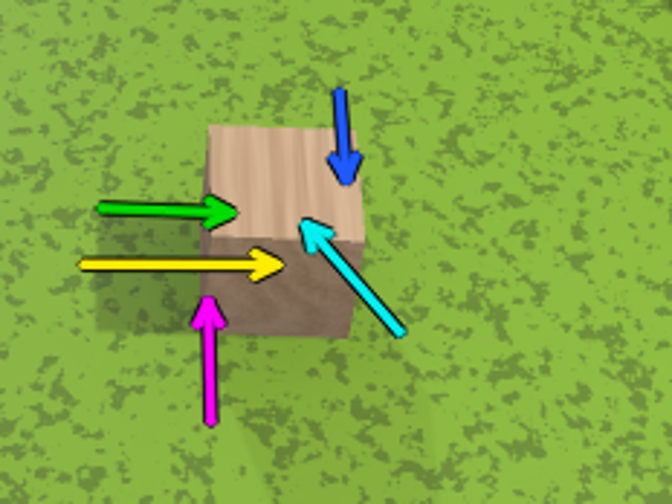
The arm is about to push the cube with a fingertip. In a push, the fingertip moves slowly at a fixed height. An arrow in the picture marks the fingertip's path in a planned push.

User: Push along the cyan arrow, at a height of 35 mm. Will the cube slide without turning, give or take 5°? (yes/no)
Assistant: no
